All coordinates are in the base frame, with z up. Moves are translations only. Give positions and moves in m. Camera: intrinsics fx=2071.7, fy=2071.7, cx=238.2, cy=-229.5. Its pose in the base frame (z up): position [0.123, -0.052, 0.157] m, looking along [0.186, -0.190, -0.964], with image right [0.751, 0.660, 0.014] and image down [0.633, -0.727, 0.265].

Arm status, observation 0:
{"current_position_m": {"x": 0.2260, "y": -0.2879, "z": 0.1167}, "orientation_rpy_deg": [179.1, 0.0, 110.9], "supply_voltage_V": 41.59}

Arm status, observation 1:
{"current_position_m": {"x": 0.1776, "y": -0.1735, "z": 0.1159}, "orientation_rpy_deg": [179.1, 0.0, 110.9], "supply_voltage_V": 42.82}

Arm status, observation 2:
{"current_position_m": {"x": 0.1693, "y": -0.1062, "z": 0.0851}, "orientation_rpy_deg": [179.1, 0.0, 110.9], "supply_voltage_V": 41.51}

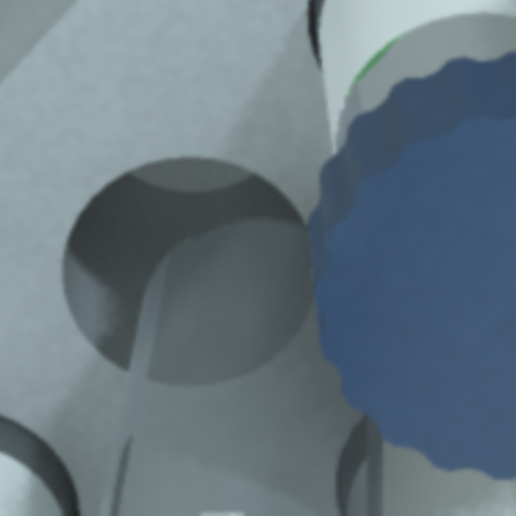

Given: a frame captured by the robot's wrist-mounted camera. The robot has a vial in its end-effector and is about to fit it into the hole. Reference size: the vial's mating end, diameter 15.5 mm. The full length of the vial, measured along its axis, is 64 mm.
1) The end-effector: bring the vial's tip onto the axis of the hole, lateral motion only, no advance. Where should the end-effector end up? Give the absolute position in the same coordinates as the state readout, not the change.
{"x": 0.1646, "y": -0.1079, "z": 0.0851}
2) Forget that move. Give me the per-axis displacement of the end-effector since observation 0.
{"x": -0.0567, "y": 0.1817, "z": -0.0316}
